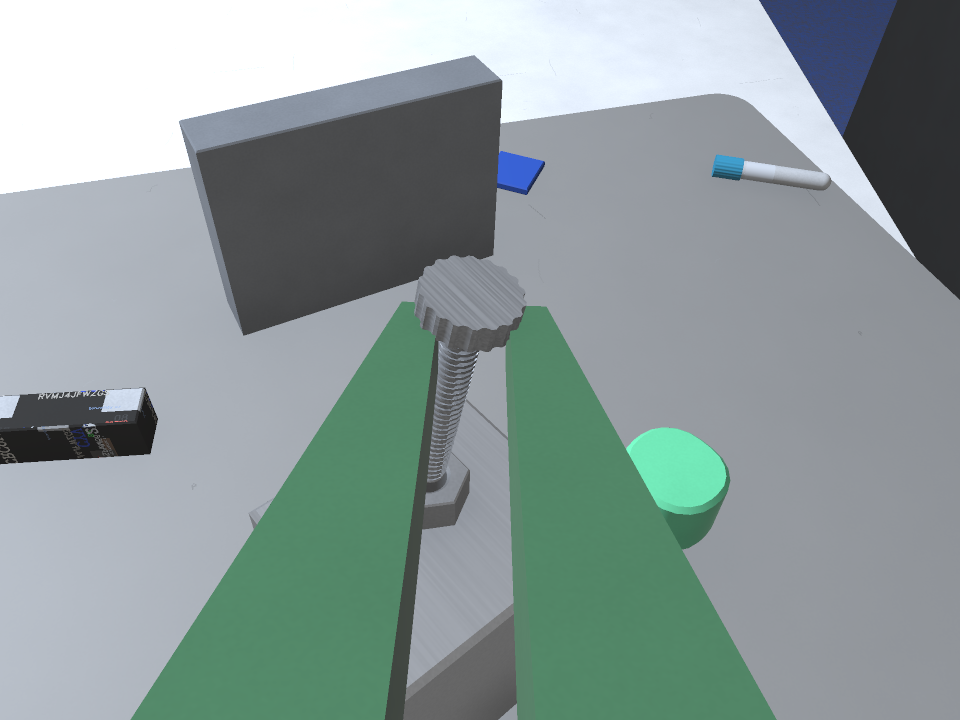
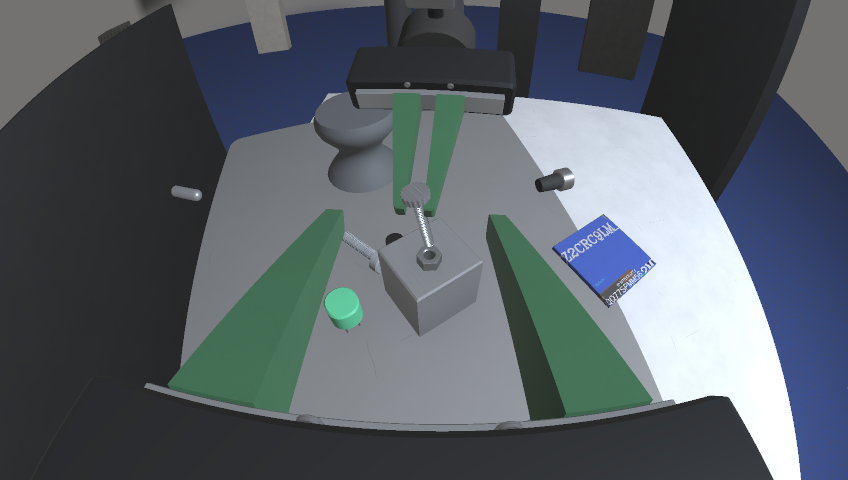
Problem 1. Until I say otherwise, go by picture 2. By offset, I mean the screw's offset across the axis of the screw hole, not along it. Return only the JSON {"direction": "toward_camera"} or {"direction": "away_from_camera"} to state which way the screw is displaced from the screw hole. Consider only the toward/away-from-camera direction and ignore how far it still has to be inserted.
{"direction": "away_from_camera"}

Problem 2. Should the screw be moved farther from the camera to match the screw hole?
No

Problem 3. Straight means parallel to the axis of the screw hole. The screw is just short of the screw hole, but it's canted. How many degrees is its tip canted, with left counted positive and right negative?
-9°
